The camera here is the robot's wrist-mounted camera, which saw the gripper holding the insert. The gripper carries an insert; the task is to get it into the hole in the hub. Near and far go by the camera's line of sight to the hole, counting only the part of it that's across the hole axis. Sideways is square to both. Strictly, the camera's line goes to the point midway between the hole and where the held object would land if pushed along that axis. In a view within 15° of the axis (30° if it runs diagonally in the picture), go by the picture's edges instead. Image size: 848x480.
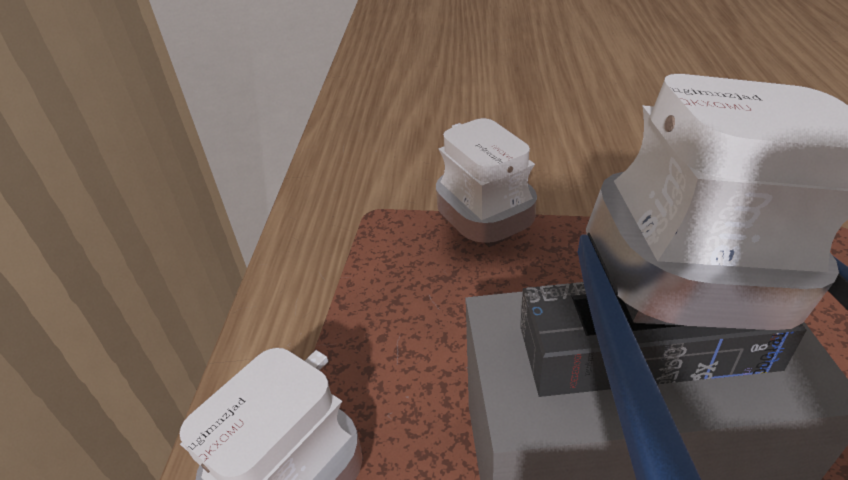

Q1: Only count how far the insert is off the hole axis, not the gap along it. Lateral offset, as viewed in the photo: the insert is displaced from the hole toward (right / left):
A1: Right
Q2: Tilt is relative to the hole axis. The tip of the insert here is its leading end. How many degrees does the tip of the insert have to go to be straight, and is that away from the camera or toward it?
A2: 7°, away from the camera
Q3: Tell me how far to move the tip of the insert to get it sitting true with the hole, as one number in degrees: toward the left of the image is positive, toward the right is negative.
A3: -9°
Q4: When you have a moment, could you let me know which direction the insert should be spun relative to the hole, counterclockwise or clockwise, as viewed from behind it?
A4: Counterclockwise
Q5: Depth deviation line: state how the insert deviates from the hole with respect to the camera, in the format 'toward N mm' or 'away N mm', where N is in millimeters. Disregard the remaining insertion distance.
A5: toward 2.0 mm
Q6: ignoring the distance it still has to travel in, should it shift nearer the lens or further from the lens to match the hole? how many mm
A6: further from the lens, 2.0 mm
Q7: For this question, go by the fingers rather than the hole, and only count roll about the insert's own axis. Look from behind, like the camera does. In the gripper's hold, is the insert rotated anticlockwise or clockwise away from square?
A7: It's rotated anticlockwise by 3 degrees.
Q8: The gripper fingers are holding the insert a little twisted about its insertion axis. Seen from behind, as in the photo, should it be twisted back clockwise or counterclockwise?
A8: Clockwise
